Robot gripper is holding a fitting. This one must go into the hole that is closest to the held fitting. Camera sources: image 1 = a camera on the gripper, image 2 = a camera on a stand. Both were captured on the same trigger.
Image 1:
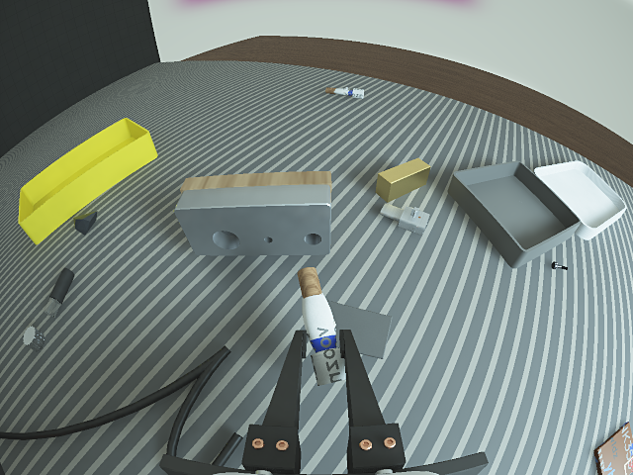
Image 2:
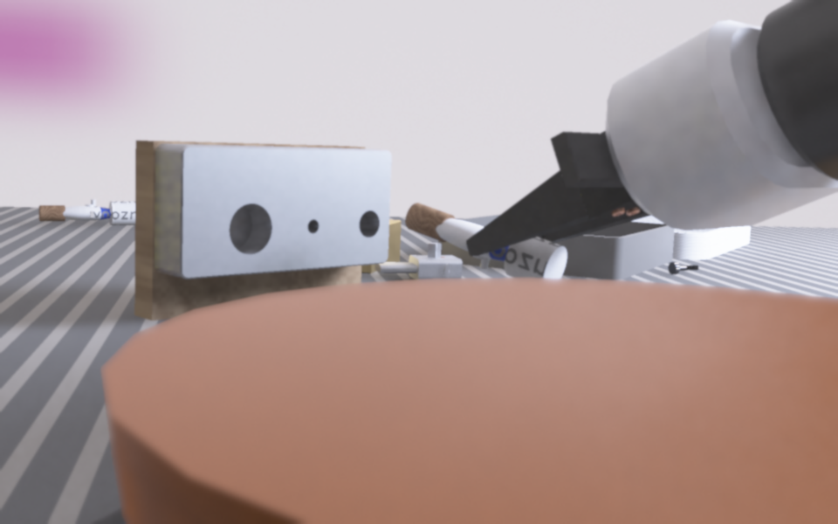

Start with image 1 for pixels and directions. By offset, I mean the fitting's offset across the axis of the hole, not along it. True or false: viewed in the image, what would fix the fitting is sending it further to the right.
True
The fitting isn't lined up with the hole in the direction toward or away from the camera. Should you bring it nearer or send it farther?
Farther
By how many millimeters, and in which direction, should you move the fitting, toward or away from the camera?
6 mm away from the camera
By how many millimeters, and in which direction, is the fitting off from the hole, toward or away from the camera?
6 mm toward the camera
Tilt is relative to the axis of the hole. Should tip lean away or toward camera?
away
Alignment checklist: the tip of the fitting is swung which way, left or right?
left
